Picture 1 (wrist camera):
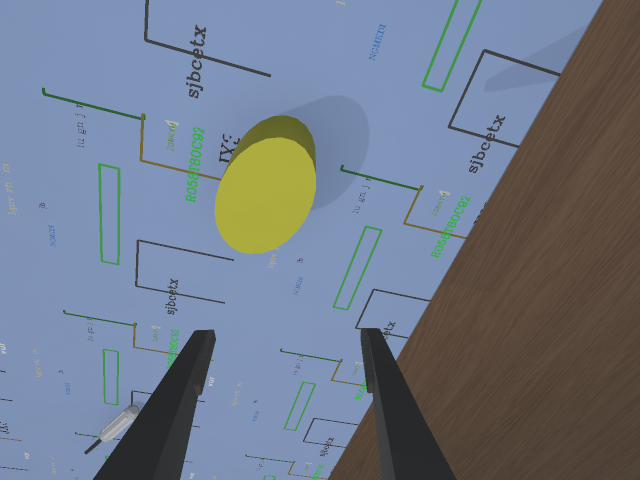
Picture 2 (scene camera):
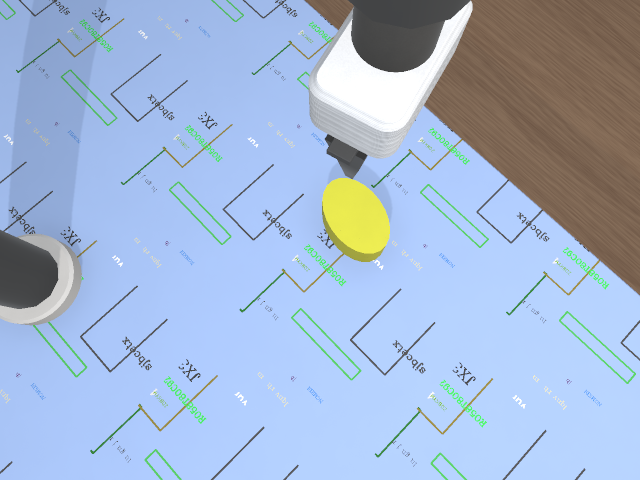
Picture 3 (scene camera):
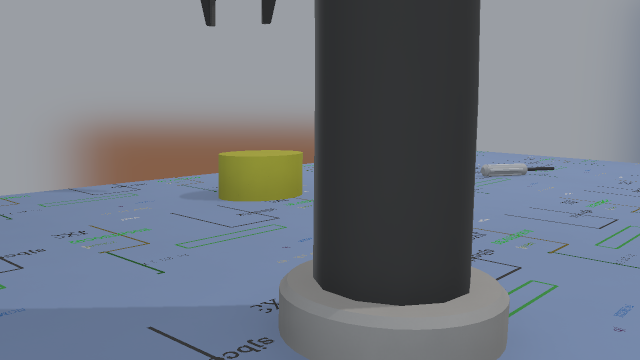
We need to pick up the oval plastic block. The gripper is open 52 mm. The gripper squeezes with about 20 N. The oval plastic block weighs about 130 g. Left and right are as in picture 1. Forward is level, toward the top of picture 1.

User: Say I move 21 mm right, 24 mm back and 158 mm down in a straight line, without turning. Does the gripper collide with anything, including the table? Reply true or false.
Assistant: true
